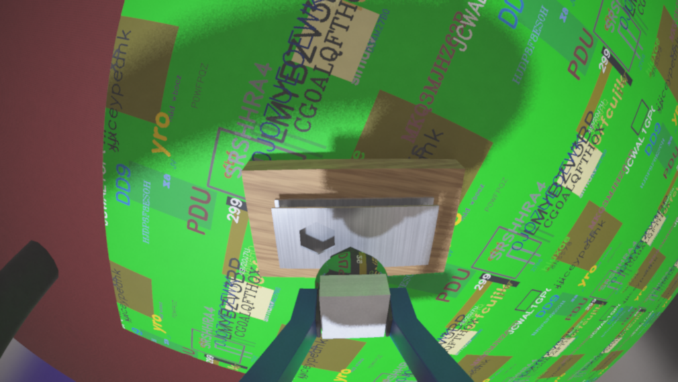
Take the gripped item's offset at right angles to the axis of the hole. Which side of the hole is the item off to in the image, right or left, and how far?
Right, 18.2 mm
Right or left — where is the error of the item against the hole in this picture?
Right
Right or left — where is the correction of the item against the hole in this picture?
Left
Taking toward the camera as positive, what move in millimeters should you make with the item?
-7.1 mm
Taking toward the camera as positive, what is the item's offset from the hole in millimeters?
7.1 mm
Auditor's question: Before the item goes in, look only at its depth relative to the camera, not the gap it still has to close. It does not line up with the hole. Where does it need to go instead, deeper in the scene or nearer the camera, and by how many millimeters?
Deeper in the scene, 7.1 mm
